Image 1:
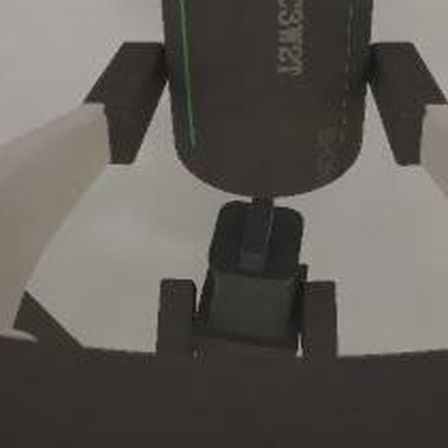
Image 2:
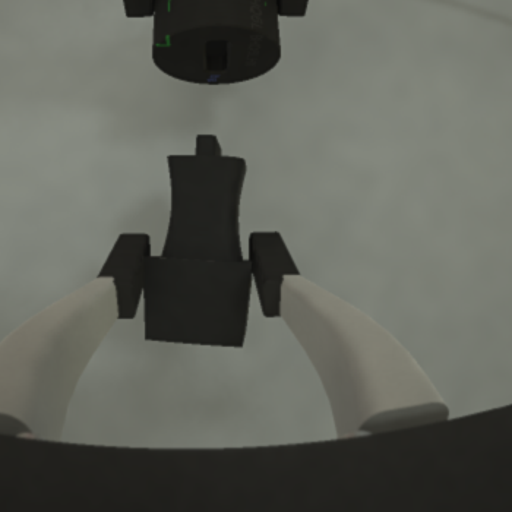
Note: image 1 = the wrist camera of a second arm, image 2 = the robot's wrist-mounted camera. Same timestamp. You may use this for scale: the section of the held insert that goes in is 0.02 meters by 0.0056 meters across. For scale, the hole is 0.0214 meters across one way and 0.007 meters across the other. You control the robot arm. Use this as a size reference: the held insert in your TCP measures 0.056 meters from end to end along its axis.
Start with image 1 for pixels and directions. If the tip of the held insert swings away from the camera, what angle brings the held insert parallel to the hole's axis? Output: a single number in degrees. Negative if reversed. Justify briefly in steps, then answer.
Tip at (258, 223)
50 mm back along its center line: (250, 328)
If it were straight, that would be at (261, 339)
The difference has a component of 10.7 px further from the camera
At about 2.69 px/mm, that's 10.7 / 2.69 = 4.0 mm
Its tail end leans asin(4.0 / 50) = 5° that way, so its tip points nearer to the camera
Final answer: +5
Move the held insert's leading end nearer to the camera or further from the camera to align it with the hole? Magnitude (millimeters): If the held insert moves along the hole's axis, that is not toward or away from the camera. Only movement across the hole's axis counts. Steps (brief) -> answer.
Image 1: tip at (258, 223), hole at (268, 136)
Image 2: tip at (209, 142), hole at (216, 58)
Let g be the gap along the axis, d the offset away from image 1's camera, and s the offset to the right in image 1
s ≈ -2.5 mm
In image 1 it looks 21.2 mm out along the axis: 0.78 g - 0.62 d - 0.01 s = 21.2
In image 2 it looks 24.5 mm out along the axis: 0.89 g + 0.46 d + 0.03 s = 24.5
Solving: g = 27.4 mm, d = 0.4 mm
Final answer: 0.4 mm nearer
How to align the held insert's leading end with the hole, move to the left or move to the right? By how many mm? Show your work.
Tip at (258, 223), hole at (268, 136)
Gap along the axis ≈ 27.4 mm
Pushed straight in, it lands at (256, 135)
Its miss has a component of 11.8 px to the left
Scale that way ≈ 4.65 px/mm
Offset = 11.8 / 4.65 = 2.5 mm
Final answer: 2.5 mm right
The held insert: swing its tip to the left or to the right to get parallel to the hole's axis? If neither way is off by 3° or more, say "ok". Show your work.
Tip at (258, 223)
50 mm back along its center line: (250, 328)
If it were straight, that would be at (261, 339)
The difference has a component of 11.2 px to the left
At about 3.48 px/mm, that's 11.2 / 3.48 = 3.2 mm
Its tail end leans asin(3.2 / 50) = 4° that way, so its tip points to the right
Final answer: left
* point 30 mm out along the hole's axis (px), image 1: (269, 231)
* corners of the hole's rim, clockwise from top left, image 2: (205, 41), (229, 41), (226, 73), (205, 73)
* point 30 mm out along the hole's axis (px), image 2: (218, 150)
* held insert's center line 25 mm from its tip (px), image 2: (205, 227)
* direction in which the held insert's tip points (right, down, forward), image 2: [0.05, -0.98, 0.18]
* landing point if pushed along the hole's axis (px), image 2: (208, 59)
